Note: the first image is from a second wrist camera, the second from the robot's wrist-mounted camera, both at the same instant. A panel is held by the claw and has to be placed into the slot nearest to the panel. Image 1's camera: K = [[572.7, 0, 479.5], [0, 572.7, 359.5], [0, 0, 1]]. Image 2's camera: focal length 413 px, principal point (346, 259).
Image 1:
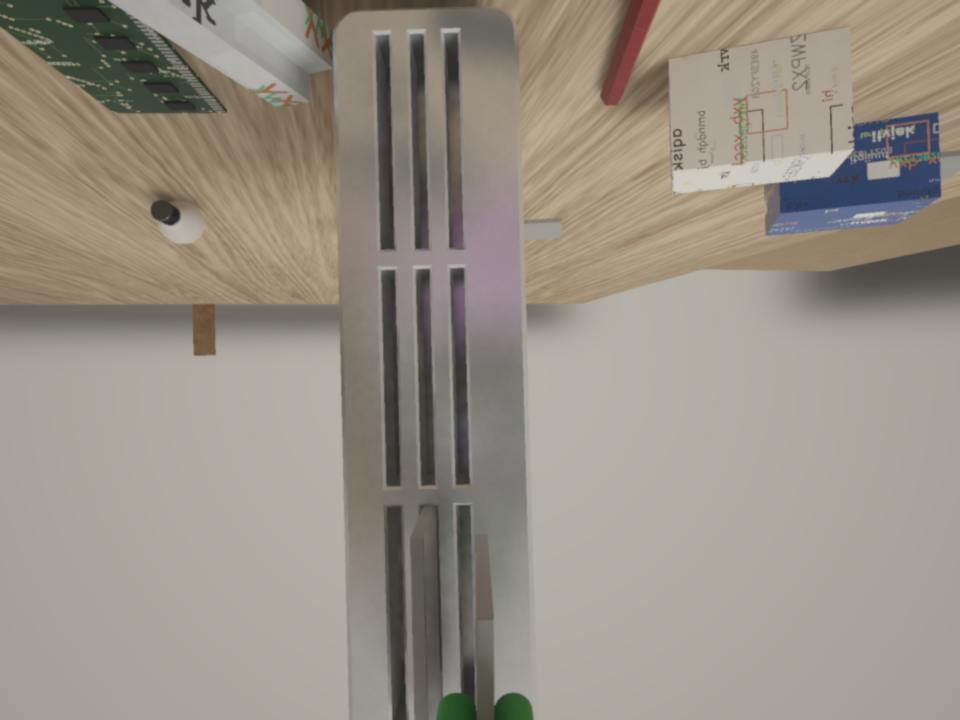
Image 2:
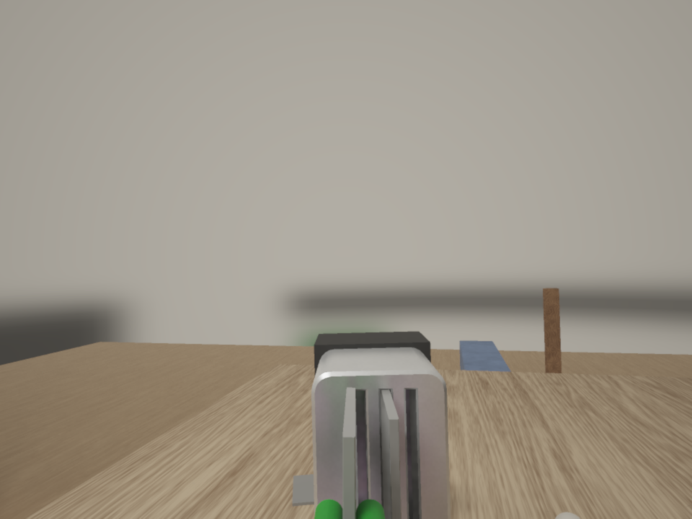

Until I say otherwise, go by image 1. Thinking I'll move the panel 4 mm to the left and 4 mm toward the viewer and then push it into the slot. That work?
Yes. It's already straight, so go ahead.
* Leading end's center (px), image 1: (481, 647)
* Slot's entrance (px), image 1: (466, 615)
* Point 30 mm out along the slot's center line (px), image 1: (461, 681)
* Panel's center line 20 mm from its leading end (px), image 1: (483, 700)
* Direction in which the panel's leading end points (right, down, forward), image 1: [-0.01, -0.02, 1.00]
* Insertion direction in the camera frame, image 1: [0.01, 0.01, 1.00]
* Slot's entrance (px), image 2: (362, 470)
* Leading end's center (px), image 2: (351, 471)
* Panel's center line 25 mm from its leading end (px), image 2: (350, 515)
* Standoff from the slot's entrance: 8 mm
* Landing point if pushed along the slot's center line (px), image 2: (351, 459)
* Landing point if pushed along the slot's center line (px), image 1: (481, 631)
